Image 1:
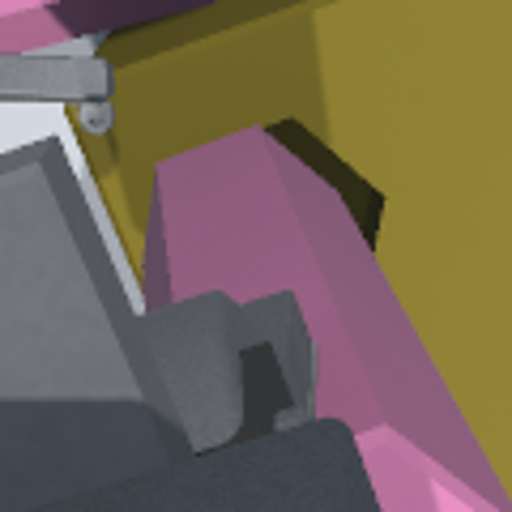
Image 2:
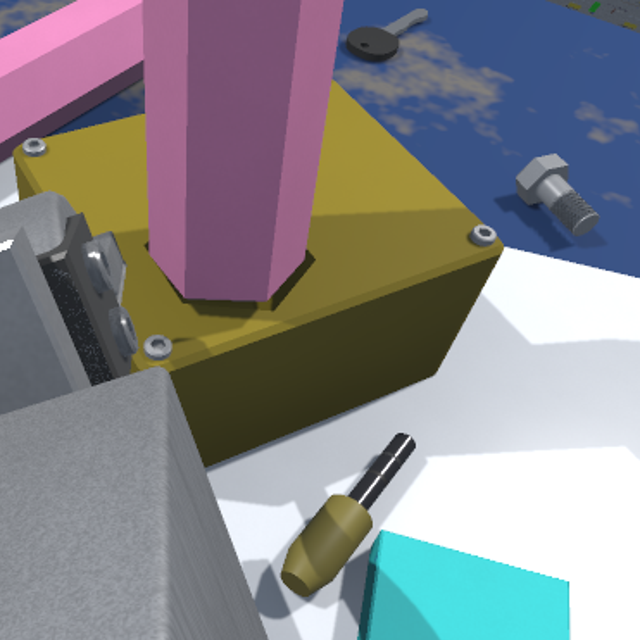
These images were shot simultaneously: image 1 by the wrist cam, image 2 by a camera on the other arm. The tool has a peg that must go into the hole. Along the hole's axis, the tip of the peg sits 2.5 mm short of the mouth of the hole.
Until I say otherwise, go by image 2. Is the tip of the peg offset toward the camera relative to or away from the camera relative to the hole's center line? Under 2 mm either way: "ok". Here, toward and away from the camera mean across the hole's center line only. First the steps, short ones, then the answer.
Image 2: tip at (226,261), hole at (229,252)
Image 1: tip at (239,227), hole at (271,235)
Let g be the gap along the axis, d the offset away from image 2's camera, and s the offset to the right in image 2
s ≈ -0.5 mm
In image 2 it looks -2.1 mm out along the axis: 0.74 g + 0.67 d = -2.1
In image 1 it looks -5.8 mm across the axis (right is positive): 0.99 d - 0.14 s = -5.8
Solving: g = 2.5 mm, d = -5.9 mm
Answer: toward
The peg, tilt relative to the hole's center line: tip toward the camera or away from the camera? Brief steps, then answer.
If it were straight, the peg would be seen about 47° from end-on
It's seen about 54° from end-on
Its rear end leans 54 - 47 = 7° away from the camera, so its tip points toward the camera
Answer: toward
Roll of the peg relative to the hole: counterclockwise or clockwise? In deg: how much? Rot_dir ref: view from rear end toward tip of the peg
0°
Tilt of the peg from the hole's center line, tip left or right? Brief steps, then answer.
Tip at (226,261)
50 mm back along its center line: (239,40)
If it were straight, that would be at (257,57)
The difference has a component of 20.5 px left
At about 5.43 px/mm, that's 20.5 / 5.43 = 3.8 mm
Its rear end leans asin(3.8 / 50) = 4° that way, so its tip points right
Answer: right
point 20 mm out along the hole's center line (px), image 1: (267,272)
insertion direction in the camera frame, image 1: [0.00, -0.47, 0.88]
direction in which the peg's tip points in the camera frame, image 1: [-0.14, -0.43, 0.89]
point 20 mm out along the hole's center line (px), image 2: (240,184)
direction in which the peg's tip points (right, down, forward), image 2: [0.01, 0.68, 0.74]
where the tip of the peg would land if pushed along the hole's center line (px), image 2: (225,269)
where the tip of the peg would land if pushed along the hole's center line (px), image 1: (239,223)
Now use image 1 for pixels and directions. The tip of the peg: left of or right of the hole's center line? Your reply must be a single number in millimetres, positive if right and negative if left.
-5.8
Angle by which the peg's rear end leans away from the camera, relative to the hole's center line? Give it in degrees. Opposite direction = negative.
-4
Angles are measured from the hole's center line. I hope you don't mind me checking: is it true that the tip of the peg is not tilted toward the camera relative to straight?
Yes
